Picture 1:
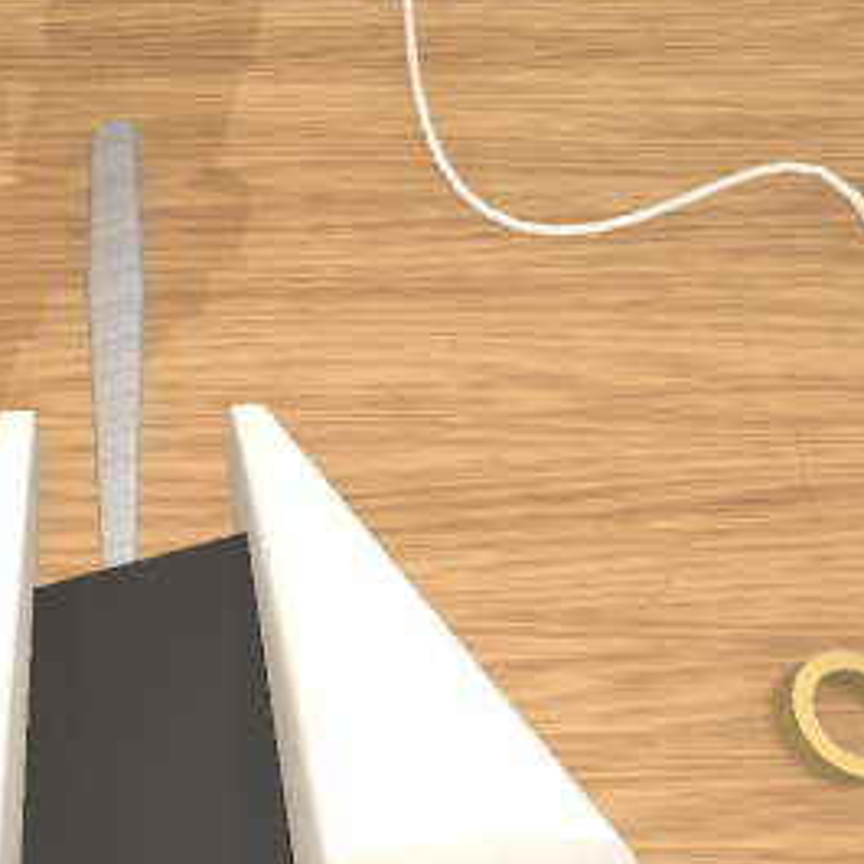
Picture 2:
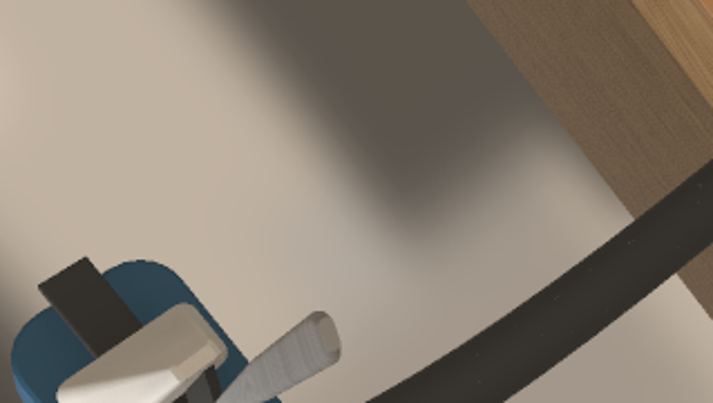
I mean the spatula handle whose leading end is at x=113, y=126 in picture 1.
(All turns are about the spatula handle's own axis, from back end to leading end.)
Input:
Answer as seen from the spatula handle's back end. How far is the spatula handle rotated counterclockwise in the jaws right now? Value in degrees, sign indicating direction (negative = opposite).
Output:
20

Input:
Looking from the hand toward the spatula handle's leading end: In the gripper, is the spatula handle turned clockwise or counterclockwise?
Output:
counterclockwise

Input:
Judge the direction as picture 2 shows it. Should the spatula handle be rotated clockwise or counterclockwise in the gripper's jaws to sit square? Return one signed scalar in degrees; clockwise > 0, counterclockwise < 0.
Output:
-20
